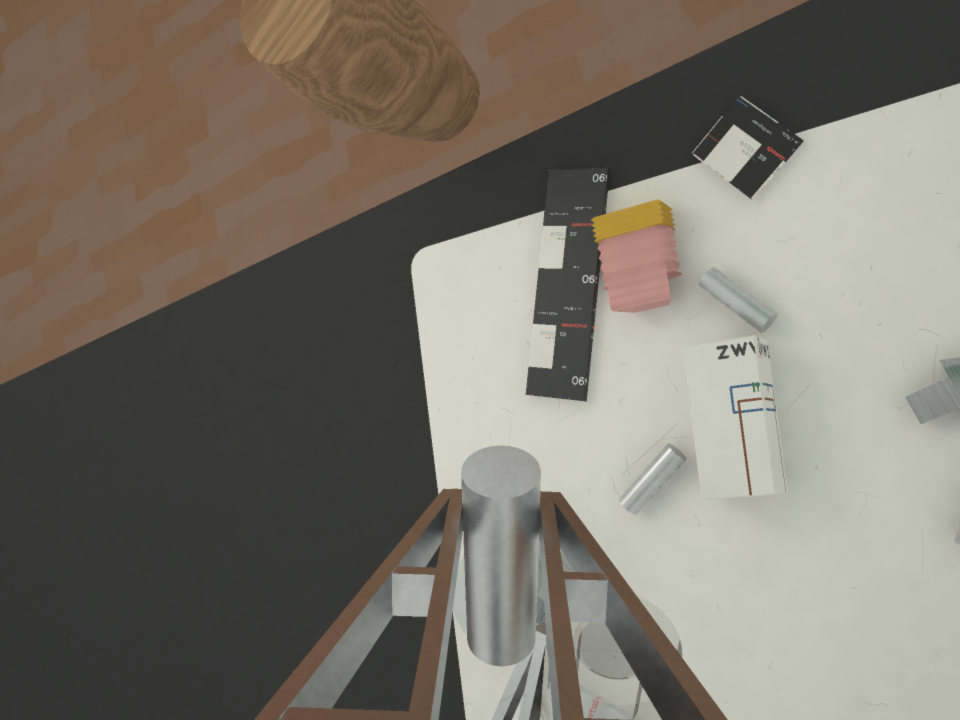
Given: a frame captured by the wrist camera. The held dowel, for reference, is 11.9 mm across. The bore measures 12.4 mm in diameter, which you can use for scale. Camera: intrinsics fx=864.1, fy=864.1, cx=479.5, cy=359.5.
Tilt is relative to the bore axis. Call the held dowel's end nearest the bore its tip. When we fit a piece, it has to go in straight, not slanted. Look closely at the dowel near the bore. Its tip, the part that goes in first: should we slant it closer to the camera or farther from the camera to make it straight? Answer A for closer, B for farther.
B
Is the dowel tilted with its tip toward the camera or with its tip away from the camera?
It's tilted 2° with its tip toward the camera.
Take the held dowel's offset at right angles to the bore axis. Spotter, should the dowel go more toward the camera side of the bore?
No
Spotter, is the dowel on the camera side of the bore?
Yes
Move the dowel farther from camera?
Yes
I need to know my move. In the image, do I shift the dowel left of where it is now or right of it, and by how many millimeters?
Right of it, 19.5 mm
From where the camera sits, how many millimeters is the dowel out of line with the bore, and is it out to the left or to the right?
19.5 mm, to the left
